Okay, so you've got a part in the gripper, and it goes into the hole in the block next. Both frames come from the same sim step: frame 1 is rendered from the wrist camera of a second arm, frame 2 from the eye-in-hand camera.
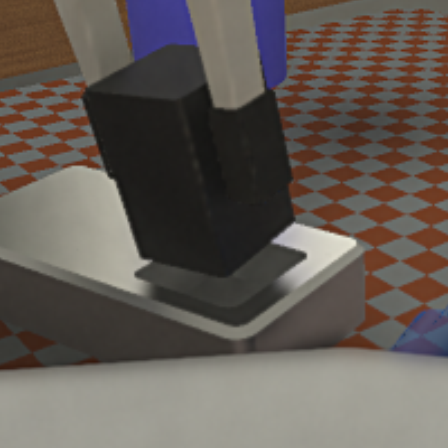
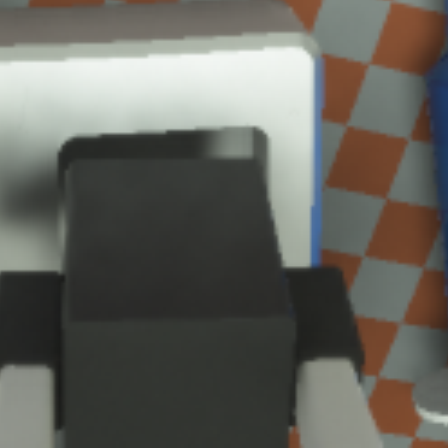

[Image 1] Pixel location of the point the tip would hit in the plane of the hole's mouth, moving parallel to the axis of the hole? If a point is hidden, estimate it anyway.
[220, 262]
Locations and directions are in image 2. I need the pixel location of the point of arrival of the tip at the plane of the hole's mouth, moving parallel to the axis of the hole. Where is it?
[158, 221]
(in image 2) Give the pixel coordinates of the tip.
[164, 238]
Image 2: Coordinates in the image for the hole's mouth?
[165, 224]
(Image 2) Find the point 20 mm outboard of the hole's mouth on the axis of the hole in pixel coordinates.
[187, 293]
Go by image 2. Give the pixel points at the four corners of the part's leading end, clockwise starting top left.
[67, 158], [262, 156], [255, 310], [68, 313]
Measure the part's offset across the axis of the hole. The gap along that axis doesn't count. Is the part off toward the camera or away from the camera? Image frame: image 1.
away from the camera
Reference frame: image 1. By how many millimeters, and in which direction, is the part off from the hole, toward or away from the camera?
1.0 mm away from the camera
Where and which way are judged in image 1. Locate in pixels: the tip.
[218, 238]
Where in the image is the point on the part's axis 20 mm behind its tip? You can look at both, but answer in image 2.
[171, 328]
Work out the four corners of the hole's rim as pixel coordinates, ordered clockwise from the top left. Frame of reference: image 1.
[128, 275], [213, 225], [312, 254], [232, 310]
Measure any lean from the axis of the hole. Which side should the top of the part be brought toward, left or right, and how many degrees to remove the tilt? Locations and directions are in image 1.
Right, 8°
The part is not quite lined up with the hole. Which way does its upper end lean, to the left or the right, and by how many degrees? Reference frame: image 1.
To the left, 8°
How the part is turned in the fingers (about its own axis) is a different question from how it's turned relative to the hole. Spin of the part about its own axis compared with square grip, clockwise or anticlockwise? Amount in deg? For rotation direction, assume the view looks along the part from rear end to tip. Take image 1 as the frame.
0°
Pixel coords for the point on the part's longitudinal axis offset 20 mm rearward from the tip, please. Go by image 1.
[193, 146]
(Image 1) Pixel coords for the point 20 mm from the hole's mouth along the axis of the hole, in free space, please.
[212, 171]
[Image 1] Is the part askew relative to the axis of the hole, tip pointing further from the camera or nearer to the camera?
Further
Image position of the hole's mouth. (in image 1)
[222, 264]
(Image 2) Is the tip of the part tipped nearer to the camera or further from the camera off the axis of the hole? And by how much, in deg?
Nearer, 5°
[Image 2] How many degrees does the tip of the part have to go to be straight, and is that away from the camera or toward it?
5°, away from the camera
